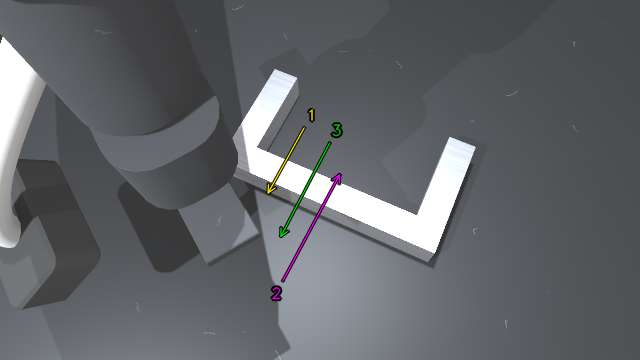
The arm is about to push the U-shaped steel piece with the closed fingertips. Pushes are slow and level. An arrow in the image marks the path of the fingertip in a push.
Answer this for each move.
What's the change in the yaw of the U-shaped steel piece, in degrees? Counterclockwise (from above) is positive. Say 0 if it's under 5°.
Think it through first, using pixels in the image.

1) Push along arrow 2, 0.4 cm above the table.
Center of mass: (339, 175)
Path: (282, 280) to (339, 174)
Looking along the push, its line passes 0.1 cm left of the center of mass.
That leaves almost no lever to turn it.
Answer: 0
